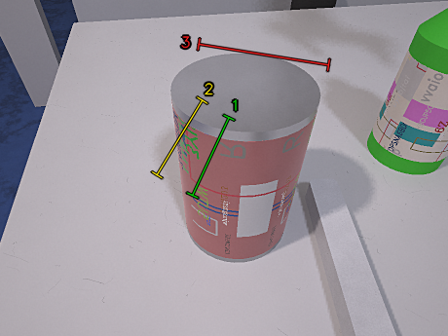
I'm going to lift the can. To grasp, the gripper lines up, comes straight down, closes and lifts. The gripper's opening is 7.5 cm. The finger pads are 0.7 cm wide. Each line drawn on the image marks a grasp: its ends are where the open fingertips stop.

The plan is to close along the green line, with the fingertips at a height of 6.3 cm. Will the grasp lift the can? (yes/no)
yes
